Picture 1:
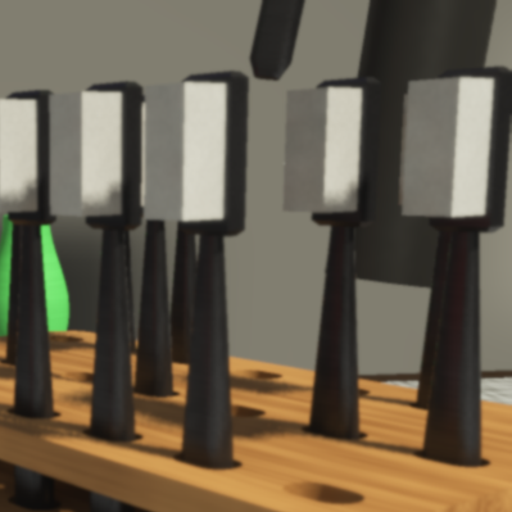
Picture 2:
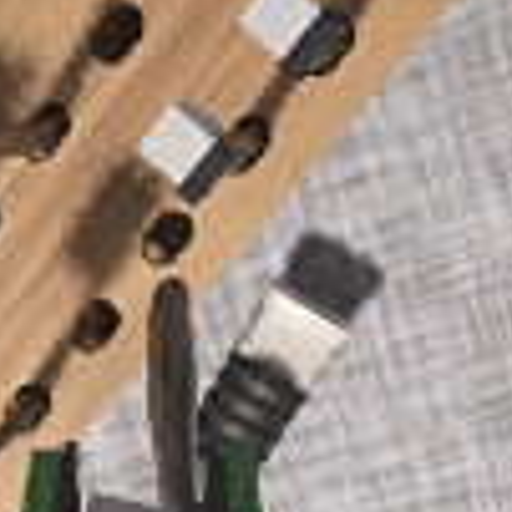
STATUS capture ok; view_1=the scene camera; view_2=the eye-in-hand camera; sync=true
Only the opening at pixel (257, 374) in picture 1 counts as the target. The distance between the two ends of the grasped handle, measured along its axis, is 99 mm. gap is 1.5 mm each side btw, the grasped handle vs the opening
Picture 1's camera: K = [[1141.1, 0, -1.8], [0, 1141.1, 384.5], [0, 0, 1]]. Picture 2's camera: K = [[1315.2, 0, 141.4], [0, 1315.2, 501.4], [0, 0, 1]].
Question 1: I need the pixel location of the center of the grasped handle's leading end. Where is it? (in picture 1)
(266, 78)

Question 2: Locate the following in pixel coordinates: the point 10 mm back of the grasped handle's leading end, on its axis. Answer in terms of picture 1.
(275, 36)

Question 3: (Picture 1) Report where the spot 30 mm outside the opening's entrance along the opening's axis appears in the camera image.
(260, 248)

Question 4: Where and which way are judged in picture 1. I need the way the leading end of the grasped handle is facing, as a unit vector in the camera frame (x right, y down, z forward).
[-0.20, 0.98, 0.08]

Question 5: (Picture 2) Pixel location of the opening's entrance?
(167, 238)

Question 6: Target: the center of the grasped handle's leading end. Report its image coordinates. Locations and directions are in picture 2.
(168, 298)

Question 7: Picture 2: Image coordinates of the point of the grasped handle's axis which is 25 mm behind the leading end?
(171, 360)

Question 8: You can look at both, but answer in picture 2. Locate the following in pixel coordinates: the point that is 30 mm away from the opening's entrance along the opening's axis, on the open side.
(143, 260)

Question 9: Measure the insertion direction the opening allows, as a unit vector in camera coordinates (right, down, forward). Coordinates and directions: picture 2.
[0.17, -0.32, 0.93]

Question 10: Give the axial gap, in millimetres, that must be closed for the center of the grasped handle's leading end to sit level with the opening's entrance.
69 mm

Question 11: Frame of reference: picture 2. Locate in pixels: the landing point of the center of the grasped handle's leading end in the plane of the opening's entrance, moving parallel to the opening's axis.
(217, 238)

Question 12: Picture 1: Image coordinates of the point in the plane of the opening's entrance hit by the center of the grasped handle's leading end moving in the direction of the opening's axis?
(258, 366)

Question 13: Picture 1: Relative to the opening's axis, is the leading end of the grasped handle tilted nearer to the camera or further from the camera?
nearer

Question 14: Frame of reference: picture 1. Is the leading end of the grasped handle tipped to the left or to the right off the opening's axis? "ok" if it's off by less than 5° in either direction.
left

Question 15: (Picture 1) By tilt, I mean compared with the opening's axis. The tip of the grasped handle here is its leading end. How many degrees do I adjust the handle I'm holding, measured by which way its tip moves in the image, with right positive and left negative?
11°

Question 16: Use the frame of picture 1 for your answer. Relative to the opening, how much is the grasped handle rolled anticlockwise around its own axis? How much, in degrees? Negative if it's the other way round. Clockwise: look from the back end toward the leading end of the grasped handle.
24

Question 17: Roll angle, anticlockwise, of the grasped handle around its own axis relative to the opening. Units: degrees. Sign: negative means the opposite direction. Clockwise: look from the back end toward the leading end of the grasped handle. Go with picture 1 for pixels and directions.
24

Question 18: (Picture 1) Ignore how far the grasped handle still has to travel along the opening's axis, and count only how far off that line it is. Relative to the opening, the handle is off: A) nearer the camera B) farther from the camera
B

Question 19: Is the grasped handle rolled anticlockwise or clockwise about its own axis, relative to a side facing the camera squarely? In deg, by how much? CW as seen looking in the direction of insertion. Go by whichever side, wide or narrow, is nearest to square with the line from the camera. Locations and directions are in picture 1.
20° clockwise

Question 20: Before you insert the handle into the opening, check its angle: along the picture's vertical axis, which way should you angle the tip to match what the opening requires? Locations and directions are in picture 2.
Down

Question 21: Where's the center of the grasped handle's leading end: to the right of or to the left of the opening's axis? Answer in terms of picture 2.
right

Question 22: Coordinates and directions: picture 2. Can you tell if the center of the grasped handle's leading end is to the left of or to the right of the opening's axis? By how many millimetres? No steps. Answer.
11 mm right
